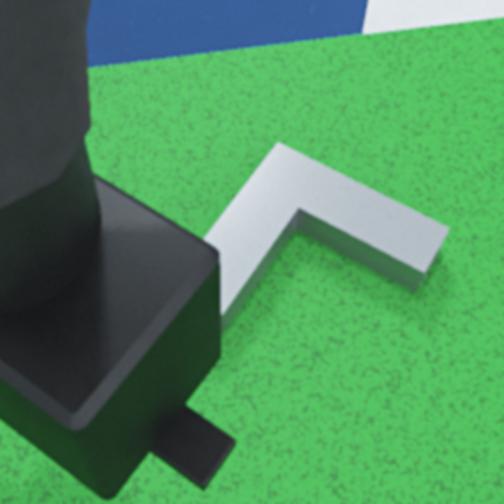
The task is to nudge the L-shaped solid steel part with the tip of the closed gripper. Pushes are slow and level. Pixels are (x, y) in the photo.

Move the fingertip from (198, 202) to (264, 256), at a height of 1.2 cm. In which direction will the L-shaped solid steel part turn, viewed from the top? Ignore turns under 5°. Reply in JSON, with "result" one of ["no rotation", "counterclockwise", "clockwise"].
{"result": "counterclockwise"}
